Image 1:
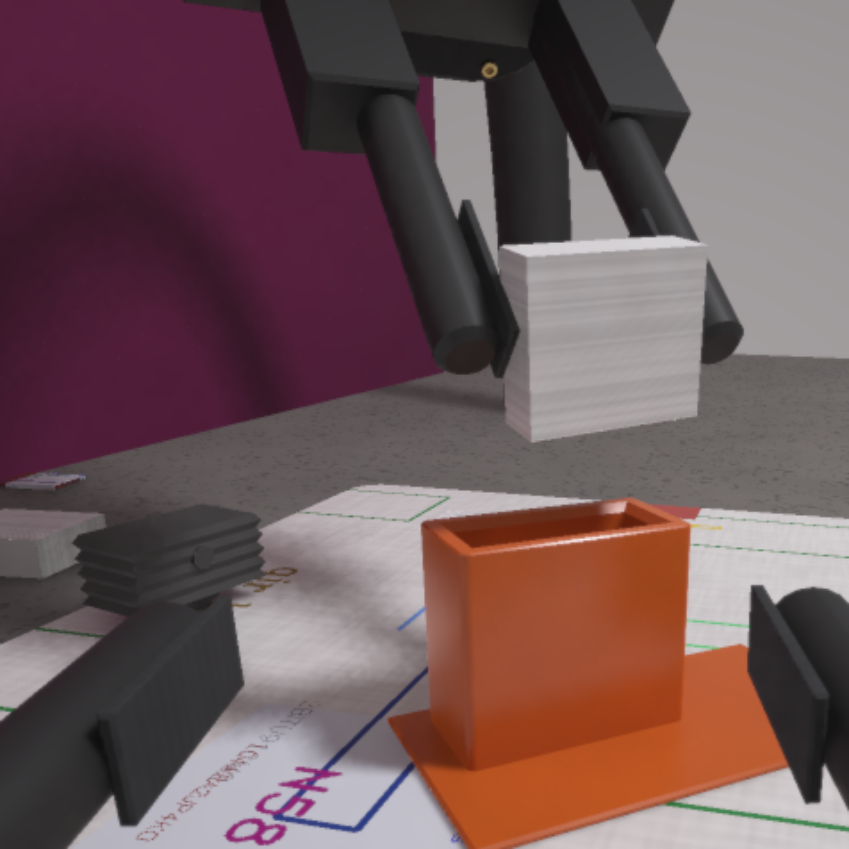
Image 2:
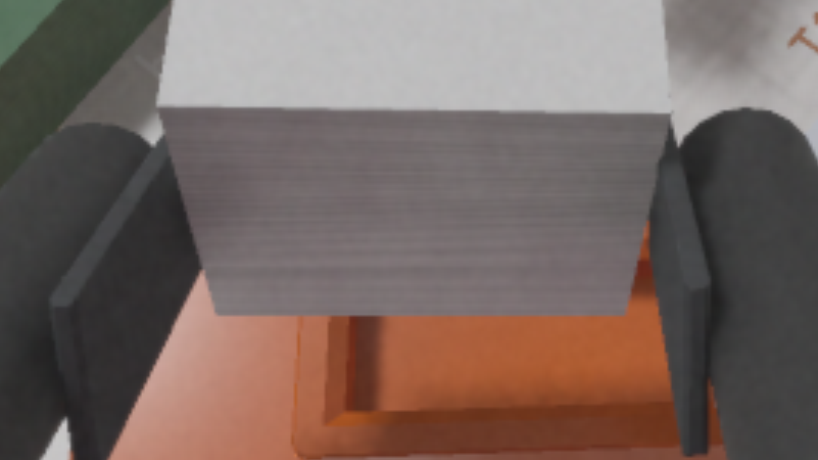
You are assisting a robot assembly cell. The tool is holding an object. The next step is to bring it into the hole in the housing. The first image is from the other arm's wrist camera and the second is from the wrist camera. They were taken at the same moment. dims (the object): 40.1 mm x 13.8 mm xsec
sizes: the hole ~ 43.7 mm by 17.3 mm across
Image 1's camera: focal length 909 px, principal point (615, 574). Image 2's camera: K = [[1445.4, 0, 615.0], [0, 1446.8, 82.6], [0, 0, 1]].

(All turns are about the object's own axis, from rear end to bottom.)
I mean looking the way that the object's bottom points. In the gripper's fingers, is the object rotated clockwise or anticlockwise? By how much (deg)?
0°
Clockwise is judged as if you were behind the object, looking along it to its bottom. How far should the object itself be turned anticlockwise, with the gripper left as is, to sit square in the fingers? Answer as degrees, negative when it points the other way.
0
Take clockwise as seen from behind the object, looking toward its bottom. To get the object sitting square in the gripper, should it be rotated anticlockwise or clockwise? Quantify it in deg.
0°
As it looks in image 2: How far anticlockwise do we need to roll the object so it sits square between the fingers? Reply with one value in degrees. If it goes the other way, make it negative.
0
